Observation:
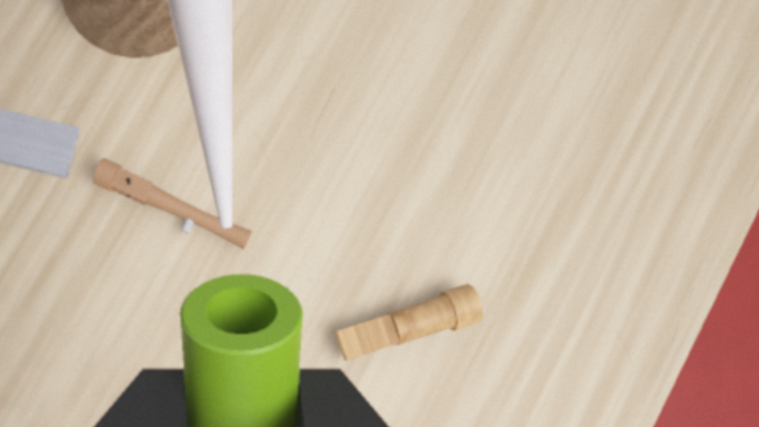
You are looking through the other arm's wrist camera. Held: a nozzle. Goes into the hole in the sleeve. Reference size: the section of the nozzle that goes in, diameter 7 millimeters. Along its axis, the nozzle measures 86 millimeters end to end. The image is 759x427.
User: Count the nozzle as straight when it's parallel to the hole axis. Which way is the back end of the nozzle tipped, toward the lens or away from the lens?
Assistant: Away from the lens
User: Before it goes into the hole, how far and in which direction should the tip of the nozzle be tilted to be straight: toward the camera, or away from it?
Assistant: 5.4° away from the camera
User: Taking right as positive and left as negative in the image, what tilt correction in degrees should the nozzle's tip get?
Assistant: -5.2°
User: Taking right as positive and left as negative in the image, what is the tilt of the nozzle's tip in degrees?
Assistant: 5.2°
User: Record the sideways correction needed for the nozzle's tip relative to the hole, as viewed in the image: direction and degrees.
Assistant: Left, 5.2°
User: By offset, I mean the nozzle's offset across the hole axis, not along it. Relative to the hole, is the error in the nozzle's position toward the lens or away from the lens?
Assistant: Toward the lens
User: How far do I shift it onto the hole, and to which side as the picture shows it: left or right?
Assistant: 1.8 mm to the right
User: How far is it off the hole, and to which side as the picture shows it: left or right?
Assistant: 1.8 mm to the left
